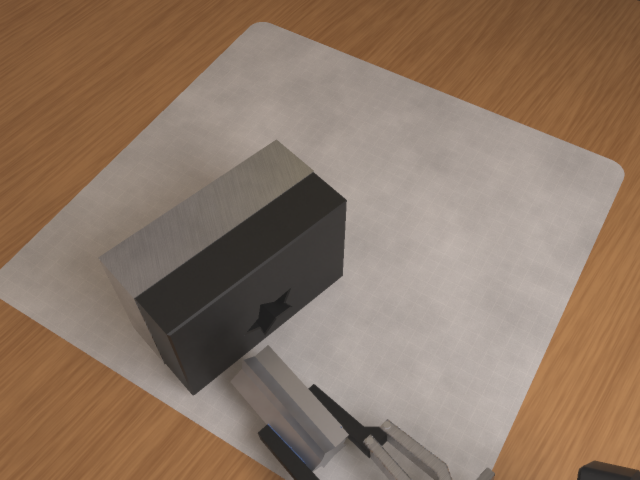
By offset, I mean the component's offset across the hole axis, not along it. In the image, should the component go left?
No
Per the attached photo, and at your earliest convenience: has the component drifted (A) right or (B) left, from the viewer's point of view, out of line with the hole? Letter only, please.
B
